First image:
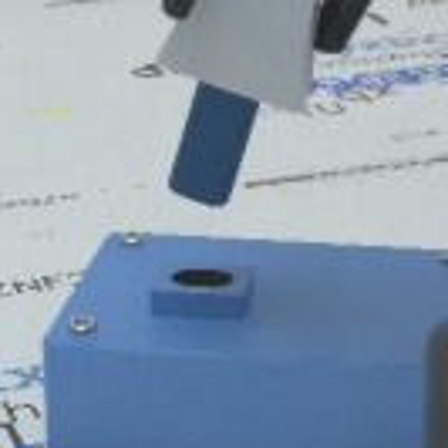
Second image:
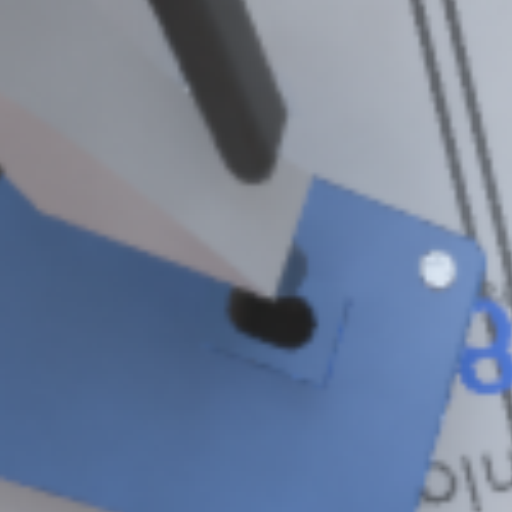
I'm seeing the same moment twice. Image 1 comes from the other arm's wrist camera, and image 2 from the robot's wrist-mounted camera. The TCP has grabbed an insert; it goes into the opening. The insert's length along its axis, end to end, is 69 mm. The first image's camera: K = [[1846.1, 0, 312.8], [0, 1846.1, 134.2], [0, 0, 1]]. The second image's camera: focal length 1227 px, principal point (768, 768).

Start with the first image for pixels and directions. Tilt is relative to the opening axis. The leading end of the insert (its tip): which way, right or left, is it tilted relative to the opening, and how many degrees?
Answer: Left, 16.2°
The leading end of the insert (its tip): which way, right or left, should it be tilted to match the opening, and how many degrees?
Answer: Right, 16.2°
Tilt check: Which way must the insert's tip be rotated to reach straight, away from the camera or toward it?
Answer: The tip must be rotated 4.0° toward the camera.
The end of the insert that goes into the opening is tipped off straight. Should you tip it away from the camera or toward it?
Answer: toward
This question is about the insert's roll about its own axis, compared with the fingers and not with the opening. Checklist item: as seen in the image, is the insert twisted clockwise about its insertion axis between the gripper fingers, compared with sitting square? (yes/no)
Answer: Yes
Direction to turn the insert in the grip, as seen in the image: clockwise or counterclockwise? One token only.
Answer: counterclockwise
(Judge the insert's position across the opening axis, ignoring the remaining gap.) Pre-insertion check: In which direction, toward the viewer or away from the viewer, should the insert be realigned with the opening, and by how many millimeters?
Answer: Away from the viewer, 3 mm
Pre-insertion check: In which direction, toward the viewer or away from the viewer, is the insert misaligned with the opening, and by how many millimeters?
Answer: Toward the viewer, 3 mm
